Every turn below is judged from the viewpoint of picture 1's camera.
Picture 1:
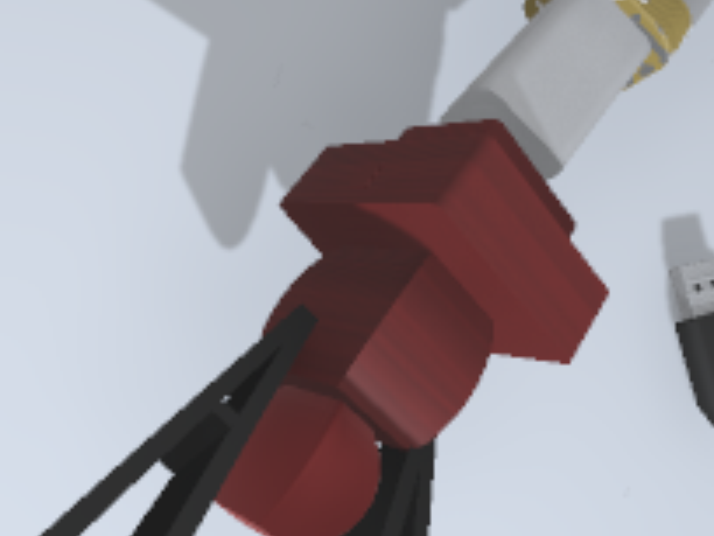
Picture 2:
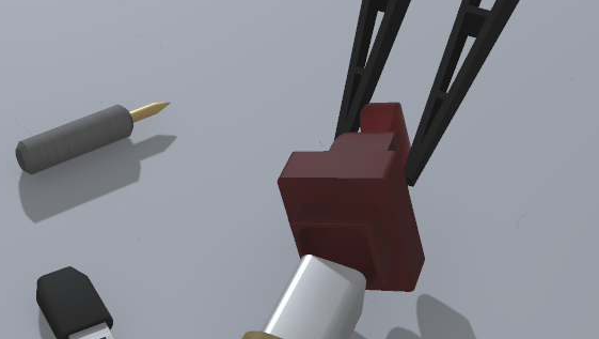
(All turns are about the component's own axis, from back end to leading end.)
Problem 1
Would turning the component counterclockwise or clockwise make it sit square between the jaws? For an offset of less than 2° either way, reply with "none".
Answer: Counterclockwise
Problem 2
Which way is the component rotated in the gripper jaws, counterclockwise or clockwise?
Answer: Clockwise
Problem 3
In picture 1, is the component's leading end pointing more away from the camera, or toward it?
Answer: Away
